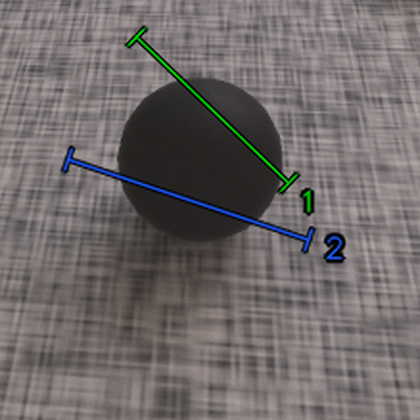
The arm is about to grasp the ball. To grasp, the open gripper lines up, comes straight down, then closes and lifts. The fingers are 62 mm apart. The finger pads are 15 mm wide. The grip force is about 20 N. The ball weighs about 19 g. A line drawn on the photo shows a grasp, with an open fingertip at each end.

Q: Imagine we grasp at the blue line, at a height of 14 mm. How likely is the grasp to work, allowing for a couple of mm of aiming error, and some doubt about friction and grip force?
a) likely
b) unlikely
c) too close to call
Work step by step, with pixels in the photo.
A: Open fingertips: (68, 159) and (308, 239)
Way in: clear.
The fingers overlap it by 25 mm from their tips.
Width at the pads: 38 mm
Once gripped, the pads press on it head-on.
Weight: about 19 g
Center of mass: (199, 159), 9 mm horizontally from the middle of where it's gripped
The pads can hold that.
Answer: a
